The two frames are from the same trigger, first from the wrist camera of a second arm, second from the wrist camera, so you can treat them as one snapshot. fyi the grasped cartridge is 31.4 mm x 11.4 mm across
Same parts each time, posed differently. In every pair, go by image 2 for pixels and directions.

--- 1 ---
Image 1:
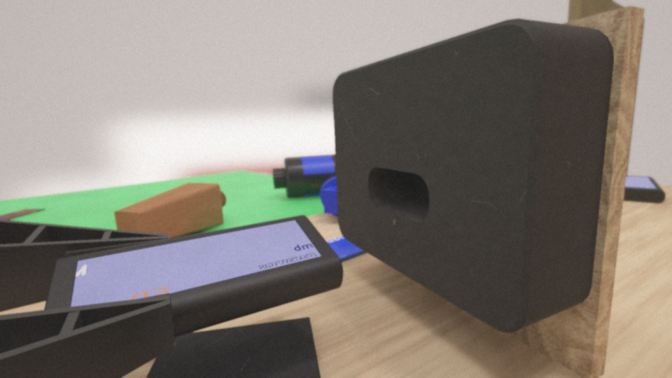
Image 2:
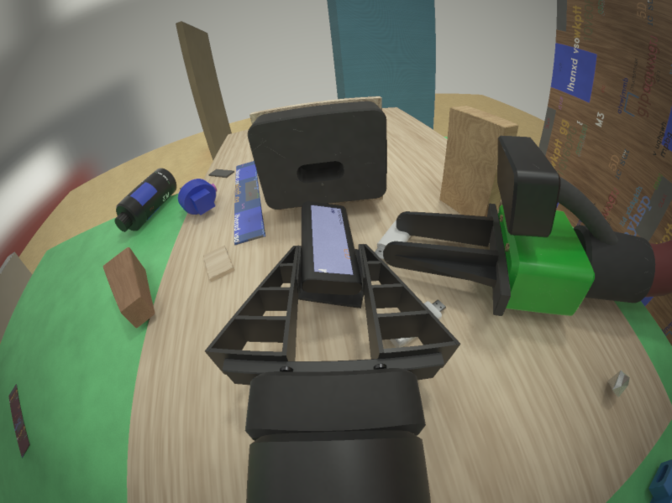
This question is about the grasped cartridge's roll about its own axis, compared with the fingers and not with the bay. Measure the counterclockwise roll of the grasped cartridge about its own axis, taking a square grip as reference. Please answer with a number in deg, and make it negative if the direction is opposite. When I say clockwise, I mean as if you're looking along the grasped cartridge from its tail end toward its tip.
-13
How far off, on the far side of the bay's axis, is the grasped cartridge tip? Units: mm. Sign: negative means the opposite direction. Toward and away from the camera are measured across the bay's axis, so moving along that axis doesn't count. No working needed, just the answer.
14.7
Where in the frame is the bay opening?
(320, 172)
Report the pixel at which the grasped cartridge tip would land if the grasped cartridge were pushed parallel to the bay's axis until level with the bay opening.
(323, 188)
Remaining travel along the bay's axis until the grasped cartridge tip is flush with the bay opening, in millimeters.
29.6 mm

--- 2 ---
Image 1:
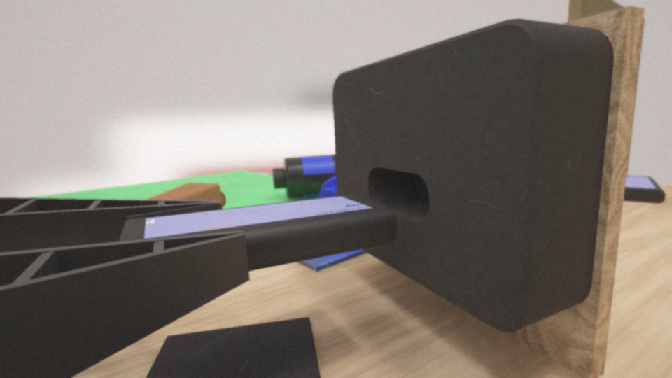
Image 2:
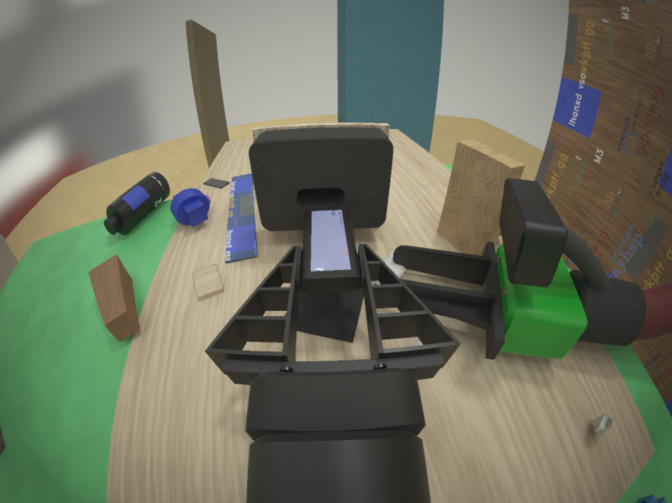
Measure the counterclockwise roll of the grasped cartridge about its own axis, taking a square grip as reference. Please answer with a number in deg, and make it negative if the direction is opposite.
0
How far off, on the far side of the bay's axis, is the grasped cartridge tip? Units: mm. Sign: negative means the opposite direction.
5.8
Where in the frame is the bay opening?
(320, 197)
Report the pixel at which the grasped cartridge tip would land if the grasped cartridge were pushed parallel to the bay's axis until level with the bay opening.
(326, 204)
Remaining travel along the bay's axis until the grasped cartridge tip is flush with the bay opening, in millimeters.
13.5 mm

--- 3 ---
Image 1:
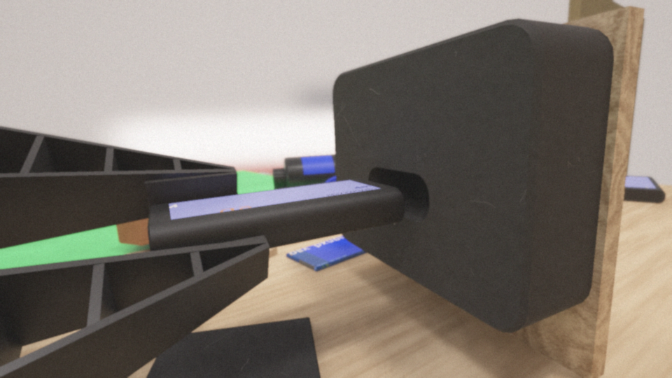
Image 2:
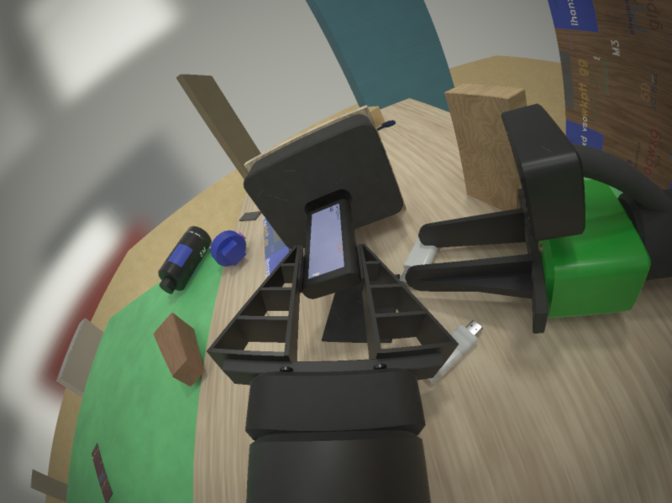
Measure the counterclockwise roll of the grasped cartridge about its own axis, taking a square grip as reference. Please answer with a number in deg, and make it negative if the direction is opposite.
24
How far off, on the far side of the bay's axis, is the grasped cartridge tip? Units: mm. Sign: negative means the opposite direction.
1.1
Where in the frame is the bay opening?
(328, 204)
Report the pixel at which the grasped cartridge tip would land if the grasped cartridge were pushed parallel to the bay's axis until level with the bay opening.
(328, 205)
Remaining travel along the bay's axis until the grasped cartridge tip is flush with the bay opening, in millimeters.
7.4 mm
